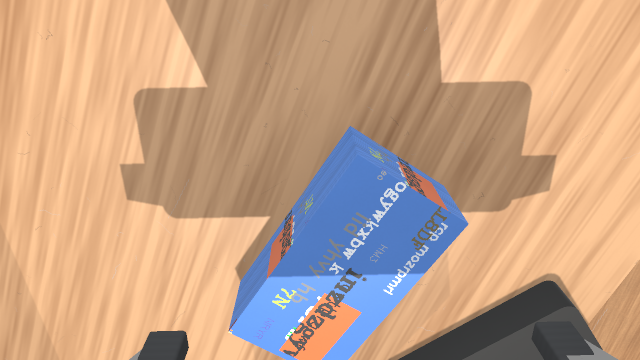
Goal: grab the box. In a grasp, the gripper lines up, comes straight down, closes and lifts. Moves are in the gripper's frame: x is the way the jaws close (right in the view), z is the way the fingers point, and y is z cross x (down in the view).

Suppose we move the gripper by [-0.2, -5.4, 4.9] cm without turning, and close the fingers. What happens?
The fingers miss it, and close on air.

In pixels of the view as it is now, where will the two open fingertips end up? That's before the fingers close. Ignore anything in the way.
[195, 119] and [490, 113]

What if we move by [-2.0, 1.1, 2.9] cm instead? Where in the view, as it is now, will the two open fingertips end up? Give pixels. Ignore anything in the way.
[157, 307] and [438, 300]

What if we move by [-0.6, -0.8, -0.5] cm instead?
[158, 329] and [524, 320]
